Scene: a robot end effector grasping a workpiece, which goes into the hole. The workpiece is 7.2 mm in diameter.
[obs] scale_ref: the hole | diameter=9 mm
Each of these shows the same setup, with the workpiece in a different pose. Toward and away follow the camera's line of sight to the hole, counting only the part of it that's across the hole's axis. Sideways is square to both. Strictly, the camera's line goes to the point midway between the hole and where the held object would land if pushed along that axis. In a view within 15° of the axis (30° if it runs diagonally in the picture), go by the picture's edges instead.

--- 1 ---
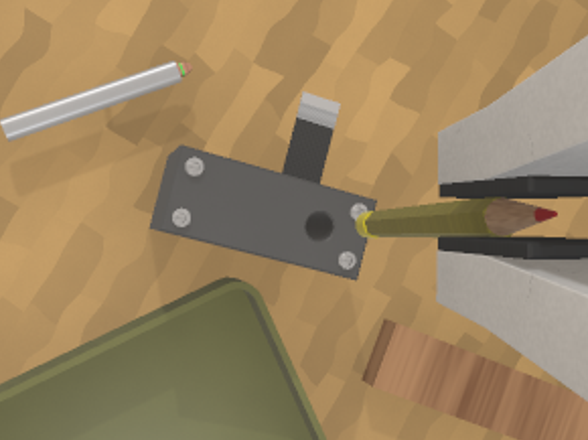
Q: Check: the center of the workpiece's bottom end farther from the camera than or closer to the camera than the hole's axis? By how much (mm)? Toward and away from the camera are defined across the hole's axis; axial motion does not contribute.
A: Farther, 5.3 mm
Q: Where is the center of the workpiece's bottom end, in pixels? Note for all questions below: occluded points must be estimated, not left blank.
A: (367,224)

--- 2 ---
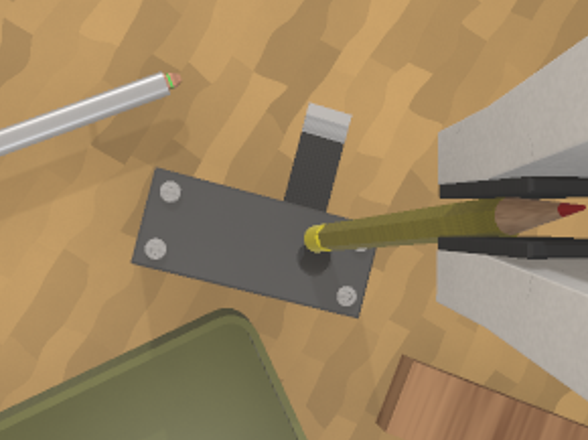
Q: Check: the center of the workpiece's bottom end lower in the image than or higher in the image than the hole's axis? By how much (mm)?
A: Higher, 5.4 mm
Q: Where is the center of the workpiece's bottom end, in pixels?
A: (315,239)

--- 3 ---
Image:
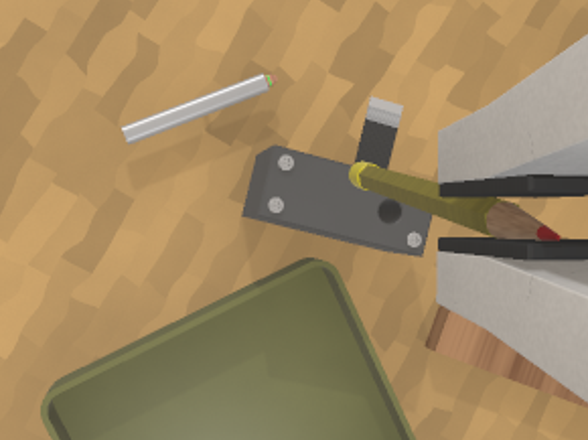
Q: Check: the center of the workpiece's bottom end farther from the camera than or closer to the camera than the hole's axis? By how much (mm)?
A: Closer, 29.6 mm
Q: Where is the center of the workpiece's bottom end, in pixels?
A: (360,174)

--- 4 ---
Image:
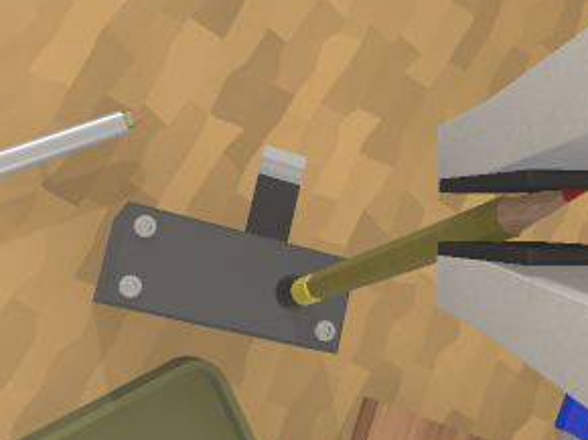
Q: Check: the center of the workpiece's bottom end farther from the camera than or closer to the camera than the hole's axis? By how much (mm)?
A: Farther, 1.7 mm
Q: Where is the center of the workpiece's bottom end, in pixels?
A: (302,292)

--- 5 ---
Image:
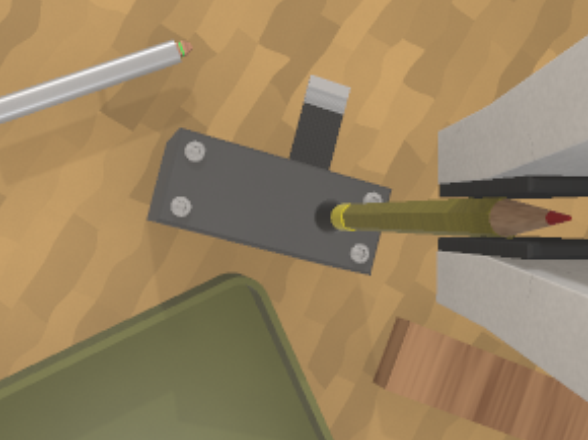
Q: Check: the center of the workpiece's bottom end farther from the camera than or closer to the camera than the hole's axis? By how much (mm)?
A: 0.0 mm
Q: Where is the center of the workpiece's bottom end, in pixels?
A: (342,217)

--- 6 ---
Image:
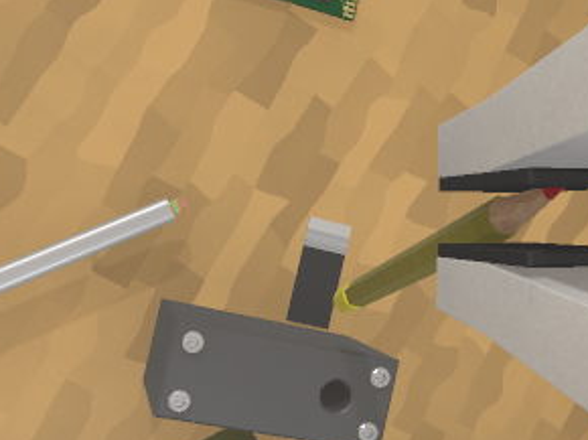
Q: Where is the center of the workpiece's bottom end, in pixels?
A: (345,300)

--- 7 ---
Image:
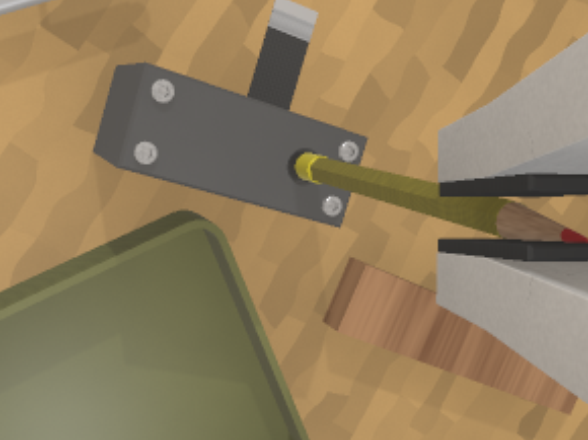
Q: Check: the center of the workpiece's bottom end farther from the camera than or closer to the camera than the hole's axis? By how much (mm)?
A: Closer, 0.2 mm
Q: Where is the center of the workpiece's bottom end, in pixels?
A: (306,166)

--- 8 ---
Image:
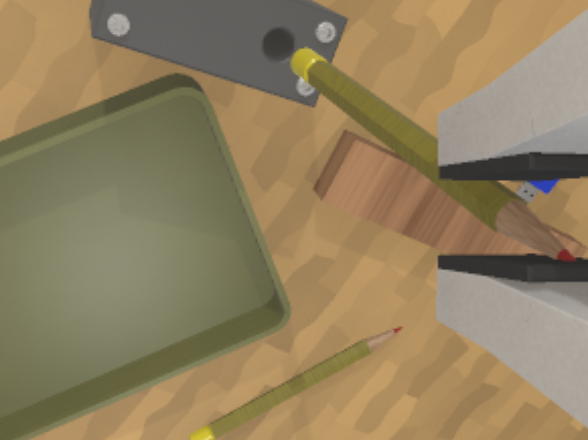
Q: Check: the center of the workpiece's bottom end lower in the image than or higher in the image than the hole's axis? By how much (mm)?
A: Lower, 0.5 mm
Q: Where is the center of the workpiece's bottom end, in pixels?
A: (302,60)
